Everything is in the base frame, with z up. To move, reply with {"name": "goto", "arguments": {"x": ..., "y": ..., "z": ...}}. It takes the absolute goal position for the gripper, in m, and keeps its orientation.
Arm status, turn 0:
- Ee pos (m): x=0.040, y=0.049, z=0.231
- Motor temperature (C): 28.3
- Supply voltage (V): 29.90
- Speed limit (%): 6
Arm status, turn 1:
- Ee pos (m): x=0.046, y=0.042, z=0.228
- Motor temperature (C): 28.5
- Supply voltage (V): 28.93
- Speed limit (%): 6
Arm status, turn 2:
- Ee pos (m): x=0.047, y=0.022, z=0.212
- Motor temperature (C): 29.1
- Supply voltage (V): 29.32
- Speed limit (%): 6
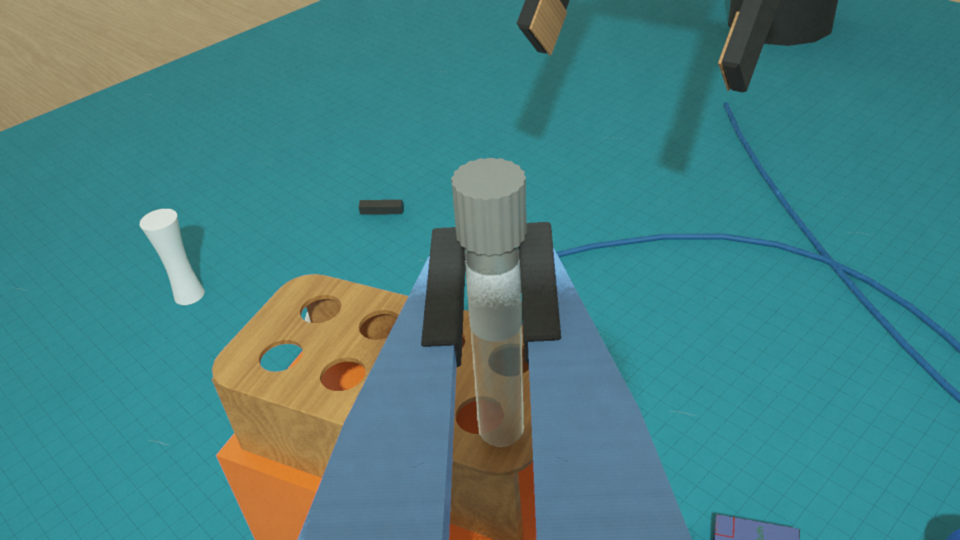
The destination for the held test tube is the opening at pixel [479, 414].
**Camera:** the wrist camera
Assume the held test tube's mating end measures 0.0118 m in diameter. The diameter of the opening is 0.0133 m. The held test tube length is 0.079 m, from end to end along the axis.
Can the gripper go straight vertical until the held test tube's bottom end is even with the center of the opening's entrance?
{"name": "goto", "arguments": {"x": 0.047, "y": 0.022, "z": 0.209}}

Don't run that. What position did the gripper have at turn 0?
x=0.040, y=0.049, z=0.231
